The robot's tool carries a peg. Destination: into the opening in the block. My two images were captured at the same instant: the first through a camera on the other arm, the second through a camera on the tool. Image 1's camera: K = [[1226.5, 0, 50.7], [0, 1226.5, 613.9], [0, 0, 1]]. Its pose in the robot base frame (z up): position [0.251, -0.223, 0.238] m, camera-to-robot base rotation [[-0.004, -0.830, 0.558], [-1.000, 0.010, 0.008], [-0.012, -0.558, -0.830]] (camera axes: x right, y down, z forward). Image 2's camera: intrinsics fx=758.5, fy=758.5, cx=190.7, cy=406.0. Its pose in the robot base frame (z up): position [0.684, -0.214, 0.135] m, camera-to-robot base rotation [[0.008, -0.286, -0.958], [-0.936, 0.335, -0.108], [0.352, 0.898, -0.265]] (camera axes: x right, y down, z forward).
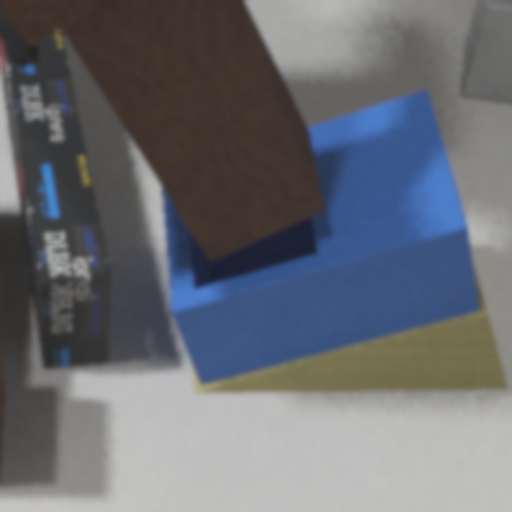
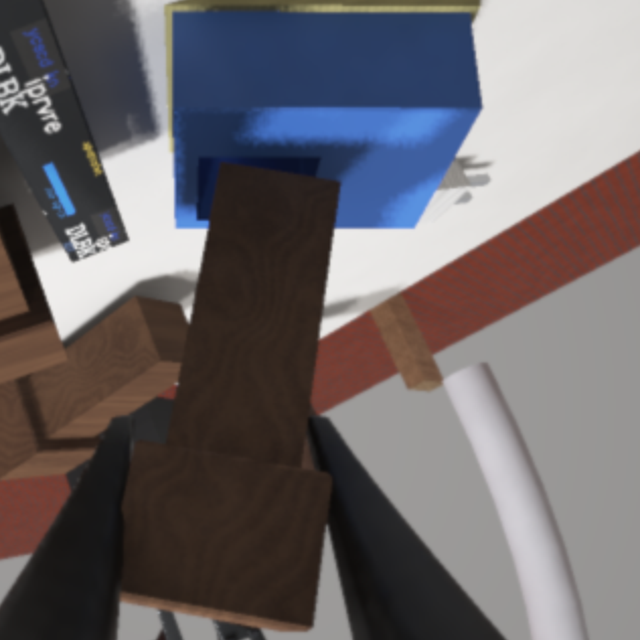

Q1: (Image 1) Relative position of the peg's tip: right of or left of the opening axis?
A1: Right
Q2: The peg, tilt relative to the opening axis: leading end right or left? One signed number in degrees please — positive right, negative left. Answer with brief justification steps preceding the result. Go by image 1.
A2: Leading end at (260, 196)
50 mm back along its center line: (169, 34)
If it were straight, that would be at (207, 17)
The difference has a component of 42.3 px left
At about 4.72 px/mm, that's 42.3 / 4.72 = 9.0 mm
Its rear end leans asin(9.0 / 50) = 10° that way, so its leading end points right
Answer: 10
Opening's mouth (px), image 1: (249, 230)
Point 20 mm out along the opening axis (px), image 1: (229, 167)
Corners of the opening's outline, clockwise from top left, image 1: (186, 209), (302, 173), (318, 253), (194, 289)
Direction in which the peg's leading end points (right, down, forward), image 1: [0.52, 0.47, 0.71]
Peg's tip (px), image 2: (273, 204)
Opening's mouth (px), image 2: (254, 191)
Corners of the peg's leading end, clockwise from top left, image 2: (220, 161), (341, 181), (319, 241), (215, 224)
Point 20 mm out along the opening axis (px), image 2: (256, 257)
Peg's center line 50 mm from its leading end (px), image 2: (243, 381)
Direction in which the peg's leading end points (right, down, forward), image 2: [0.18, -0.94, 0.28]
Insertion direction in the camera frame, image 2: [0.00, -0.96, 0.29]
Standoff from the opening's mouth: 6.2 mm
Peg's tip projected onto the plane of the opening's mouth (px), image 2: (272, 183)
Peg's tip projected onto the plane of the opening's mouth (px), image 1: (265, 216)
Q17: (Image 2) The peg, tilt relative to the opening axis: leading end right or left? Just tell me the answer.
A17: Right
